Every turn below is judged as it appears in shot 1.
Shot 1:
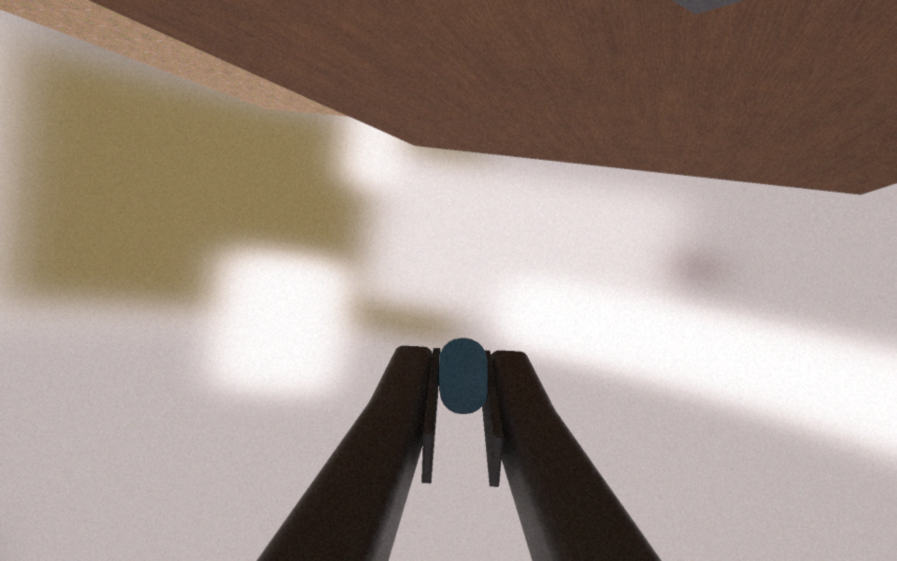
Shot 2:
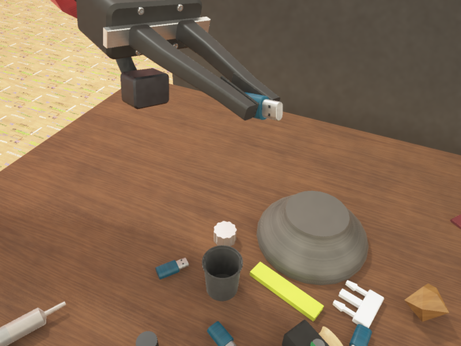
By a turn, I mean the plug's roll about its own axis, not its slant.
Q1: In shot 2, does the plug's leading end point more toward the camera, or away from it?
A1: toward
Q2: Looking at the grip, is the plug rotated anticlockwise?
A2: yes
